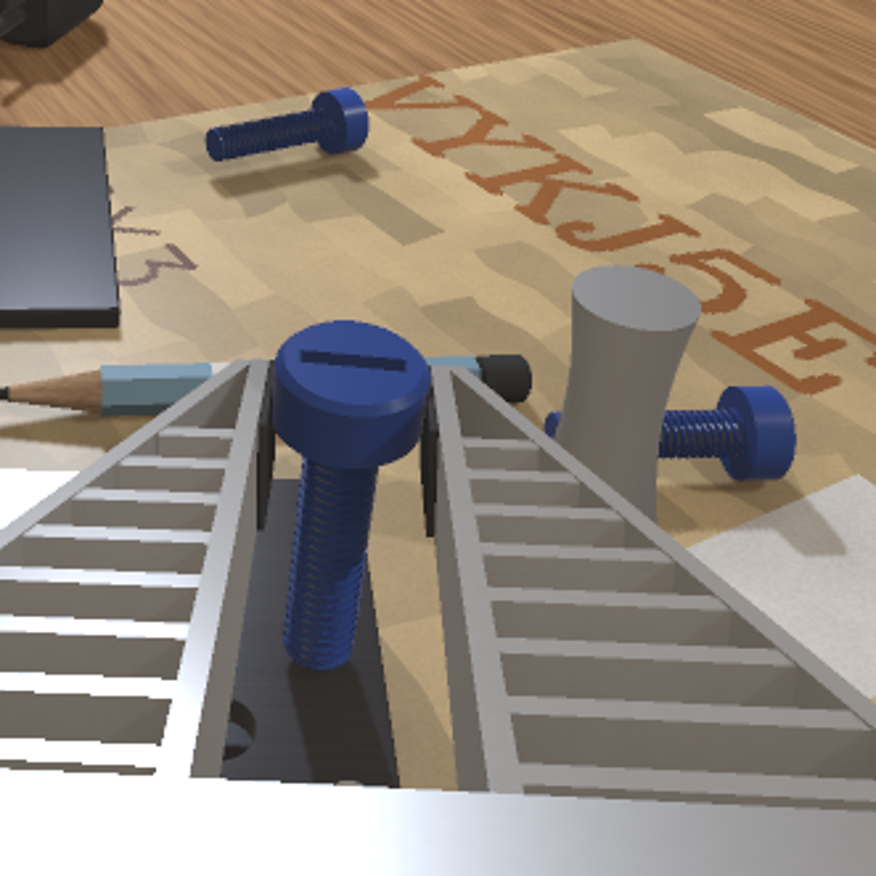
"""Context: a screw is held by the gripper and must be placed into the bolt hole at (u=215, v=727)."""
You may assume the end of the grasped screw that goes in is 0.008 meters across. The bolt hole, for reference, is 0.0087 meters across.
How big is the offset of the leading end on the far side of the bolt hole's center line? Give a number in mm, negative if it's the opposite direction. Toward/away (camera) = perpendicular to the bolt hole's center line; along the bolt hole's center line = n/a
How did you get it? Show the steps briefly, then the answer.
Leading end at (318, 643), bolt hole at (215, 727)
Gap along the axis ≈ 1.7 mm
Pushed straight in, it lands at (316, 655)
Its miss has a component of 81.5 px away from the camera
Scale that way ≈ 7.11 px/mm
Offset = 81.5 / 7.11 = 11.5 mm
Answer: 11.5
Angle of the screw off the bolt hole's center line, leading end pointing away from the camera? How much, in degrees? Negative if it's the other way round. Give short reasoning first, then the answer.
If it were straight, the screw would be seen about 47° from end-on
It's seen about 43° from end-on
Its rear end leans 47 - 43 = 4° towards the camera, so its leading end points away from the camera
Answer: 4
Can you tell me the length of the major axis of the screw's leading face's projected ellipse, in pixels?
70 px
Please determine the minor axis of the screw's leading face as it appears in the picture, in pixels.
53 px
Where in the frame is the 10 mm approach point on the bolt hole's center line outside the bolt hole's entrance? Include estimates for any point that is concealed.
(220, 653)
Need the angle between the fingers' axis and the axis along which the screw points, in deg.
74 deg
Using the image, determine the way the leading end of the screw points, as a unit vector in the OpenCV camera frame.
[-0.08, 0.88, 0.46]
